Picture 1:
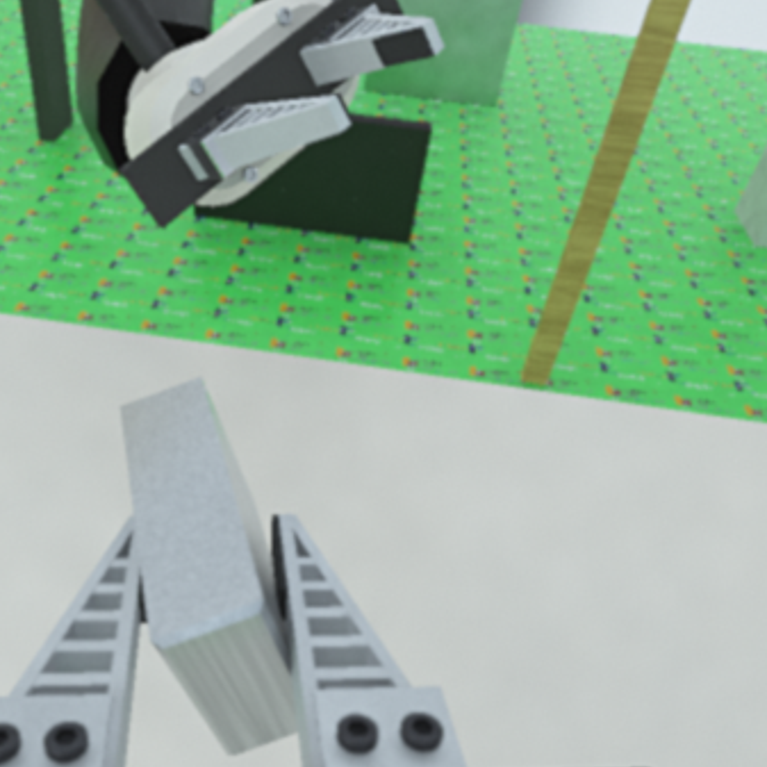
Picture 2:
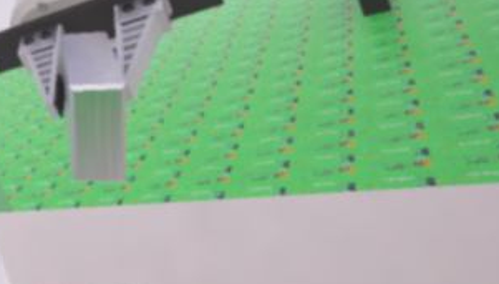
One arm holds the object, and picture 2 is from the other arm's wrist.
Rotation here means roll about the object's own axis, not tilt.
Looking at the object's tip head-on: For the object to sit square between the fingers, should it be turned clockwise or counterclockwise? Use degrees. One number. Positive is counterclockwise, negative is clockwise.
18.8

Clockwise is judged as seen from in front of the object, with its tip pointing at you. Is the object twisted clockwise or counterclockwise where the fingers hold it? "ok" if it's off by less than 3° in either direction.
Clockwise

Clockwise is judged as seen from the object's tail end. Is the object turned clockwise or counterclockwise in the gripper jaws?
Counterclockwise

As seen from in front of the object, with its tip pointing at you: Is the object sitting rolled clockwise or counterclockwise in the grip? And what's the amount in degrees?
18.8° clockwise

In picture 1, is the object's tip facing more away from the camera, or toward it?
Away
